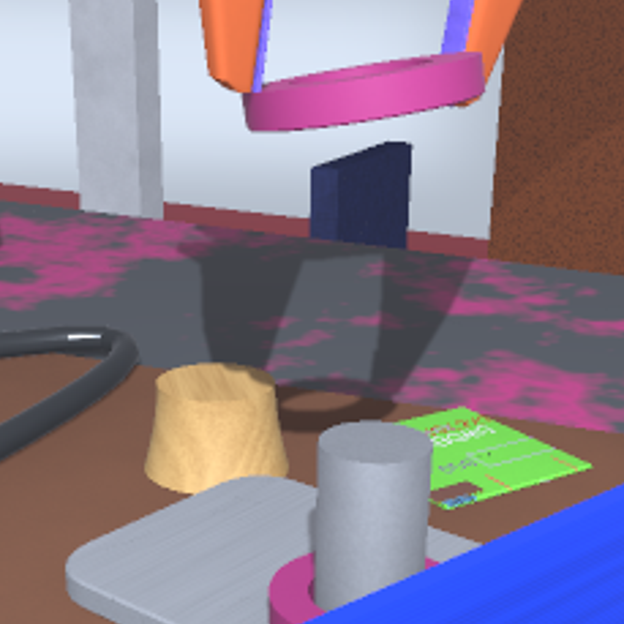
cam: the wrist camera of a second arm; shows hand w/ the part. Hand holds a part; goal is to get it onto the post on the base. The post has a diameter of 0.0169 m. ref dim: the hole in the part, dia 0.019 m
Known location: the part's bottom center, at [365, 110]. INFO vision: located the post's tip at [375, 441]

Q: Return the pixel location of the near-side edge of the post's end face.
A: [375, 463]
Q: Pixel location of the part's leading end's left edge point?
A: [247, 129]
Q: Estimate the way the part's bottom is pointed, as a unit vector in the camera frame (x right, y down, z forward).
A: [0.15, 0.92, 0.37]
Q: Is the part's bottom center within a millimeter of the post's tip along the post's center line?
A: no
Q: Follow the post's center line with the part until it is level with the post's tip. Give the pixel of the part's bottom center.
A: [353, 444]
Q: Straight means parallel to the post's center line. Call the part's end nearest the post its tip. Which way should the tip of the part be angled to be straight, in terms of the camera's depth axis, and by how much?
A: Away from the camera, 2°
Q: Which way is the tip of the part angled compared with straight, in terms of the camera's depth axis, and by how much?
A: Toward the camera, 2°
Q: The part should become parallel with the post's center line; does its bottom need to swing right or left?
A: left
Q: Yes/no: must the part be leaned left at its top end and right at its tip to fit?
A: no
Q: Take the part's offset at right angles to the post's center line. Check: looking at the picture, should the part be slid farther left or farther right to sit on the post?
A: Farther right
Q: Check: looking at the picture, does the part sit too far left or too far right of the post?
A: Too far left
